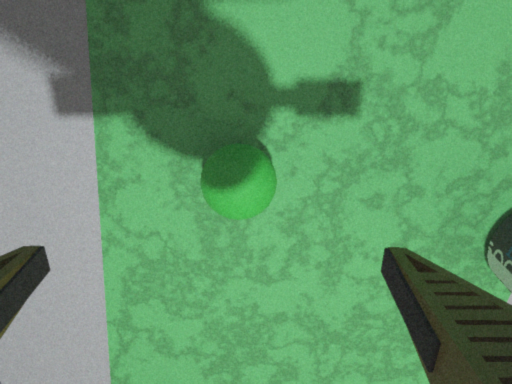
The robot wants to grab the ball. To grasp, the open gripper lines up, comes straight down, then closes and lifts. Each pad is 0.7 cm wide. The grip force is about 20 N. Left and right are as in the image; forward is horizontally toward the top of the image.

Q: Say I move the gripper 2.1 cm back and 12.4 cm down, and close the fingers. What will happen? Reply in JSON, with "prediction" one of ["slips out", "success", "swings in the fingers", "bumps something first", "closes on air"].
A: {"prediction": "success"}

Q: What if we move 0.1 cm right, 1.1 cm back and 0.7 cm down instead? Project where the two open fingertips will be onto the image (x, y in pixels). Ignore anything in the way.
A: (74, 276) and (373, 278)

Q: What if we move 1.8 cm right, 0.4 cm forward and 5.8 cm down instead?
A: (171, 160) and (387, 161)

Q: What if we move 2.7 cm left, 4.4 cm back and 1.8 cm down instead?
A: (25, 337) and (268, 338)

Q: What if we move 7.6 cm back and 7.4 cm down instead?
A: (155, 299) and (317, 300)

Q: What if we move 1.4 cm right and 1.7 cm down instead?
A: (126, 224) and (414, 225)

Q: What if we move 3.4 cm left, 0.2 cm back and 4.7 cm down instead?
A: (17, 187) and (246, 188)

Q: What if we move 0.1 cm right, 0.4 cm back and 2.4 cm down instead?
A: (93, 222) and (360, 223)
